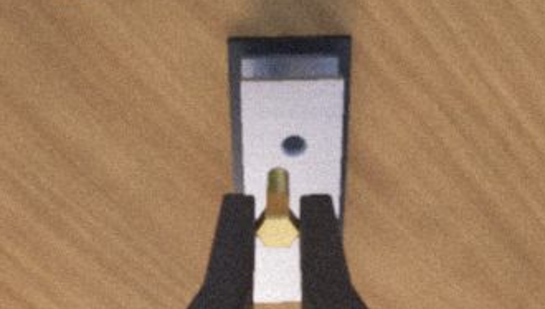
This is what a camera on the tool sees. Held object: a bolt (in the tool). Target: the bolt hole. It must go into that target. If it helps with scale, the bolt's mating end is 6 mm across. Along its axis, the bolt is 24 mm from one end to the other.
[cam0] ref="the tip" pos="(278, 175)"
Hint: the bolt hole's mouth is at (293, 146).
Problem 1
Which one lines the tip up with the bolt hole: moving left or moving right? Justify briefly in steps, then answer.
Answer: Tip at (278, 175), bolt hole at (293, 146)
Gap along the axis ≈ 22.3 mm
Pushed straight in, it lands at (276, 129)
Its miss has a component of 16.8 px left
Scale that way ≈ 3.54 px/mm
Offset = 16.8 / 3.54 = 4.7 mm
So: right

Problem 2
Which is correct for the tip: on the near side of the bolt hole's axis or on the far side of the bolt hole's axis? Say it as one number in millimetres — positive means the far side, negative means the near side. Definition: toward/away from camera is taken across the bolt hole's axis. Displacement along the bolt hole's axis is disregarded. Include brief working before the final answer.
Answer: Tip at (278, 175), bolt hole at (293, 146)
Gap along the axis ≈ 22.3 mm
Pushed straight in, it lands at (276, 129)
Its miss has a component of 17.4 px to the near side
Scale that way ≈ 2.96 px/mm
Offset = 17.4 / 2.96 = 5.9 mm
So: -5.9

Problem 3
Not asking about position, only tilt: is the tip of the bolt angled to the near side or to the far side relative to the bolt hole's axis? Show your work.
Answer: Tip at (278, 175)
20 mm back along its center line: (277, 222)
If it were straight, that would be at (280, 225)
The difference has a component of 2.5 px to the near side
At about 3.3 px/mm, that's 2.5 / 3.3 = 0.8 mm
Its rear end leans asin(0.8 / 20) = 2° that way, so its tip points to the far side
So: far side

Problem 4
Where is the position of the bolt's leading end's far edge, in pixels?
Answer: (279, 184)

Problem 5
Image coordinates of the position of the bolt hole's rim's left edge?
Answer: (282, 146)

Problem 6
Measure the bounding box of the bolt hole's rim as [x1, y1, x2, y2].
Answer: [282, 136, 305, 155]

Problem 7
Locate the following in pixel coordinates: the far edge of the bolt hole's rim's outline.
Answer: (294, 155)

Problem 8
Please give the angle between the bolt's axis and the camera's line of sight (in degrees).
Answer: 33°

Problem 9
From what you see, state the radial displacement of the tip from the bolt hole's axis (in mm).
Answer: 7.6 mm
